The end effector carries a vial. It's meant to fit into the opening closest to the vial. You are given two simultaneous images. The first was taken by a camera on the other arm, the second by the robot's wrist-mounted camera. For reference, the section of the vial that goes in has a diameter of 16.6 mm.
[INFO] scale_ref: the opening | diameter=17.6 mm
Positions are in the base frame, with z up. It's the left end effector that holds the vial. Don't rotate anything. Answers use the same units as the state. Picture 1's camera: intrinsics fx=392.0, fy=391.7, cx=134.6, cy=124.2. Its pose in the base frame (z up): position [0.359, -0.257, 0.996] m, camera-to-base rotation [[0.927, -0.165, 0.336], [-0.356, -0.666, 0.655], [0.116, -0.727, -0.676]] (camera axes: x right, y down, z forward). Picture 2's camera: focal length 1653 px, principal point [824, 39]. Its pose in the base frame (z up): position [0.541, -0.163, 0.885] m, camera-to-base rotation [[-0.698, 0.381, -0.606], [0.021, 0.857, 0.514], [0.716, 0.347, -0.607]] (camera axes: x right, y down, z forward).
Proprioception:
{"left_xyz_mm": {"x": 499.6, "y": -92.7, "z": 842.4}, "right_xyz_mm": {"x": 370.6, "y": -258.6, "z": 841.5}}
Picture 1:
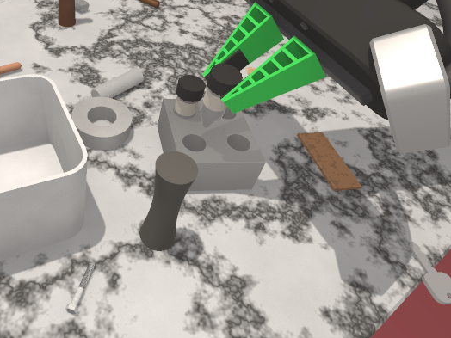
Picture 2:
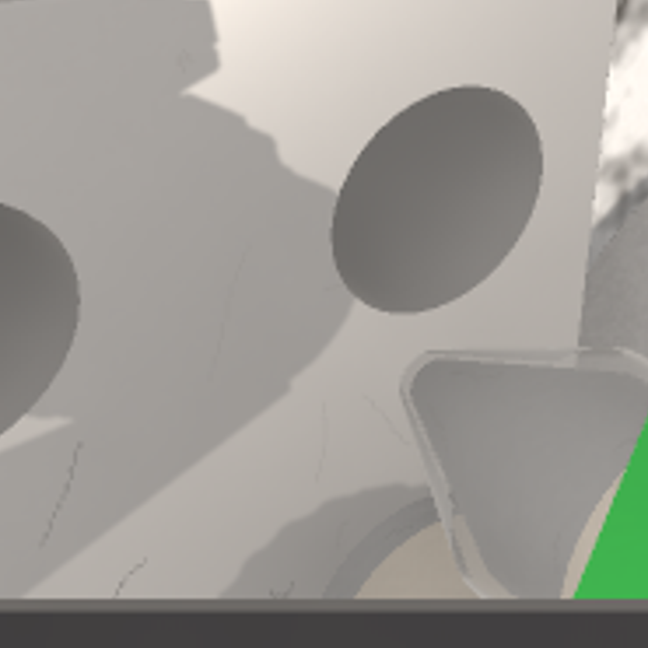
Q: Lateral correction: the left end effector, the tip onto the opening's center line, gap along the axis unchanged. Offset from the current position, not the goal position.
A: {"x": -8.9, "y": -4.5, "z": 0.0}
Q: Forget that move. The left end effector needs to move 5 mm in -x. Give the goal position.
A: {"x": 494.6, "y": -92.7, "z": 842.4}
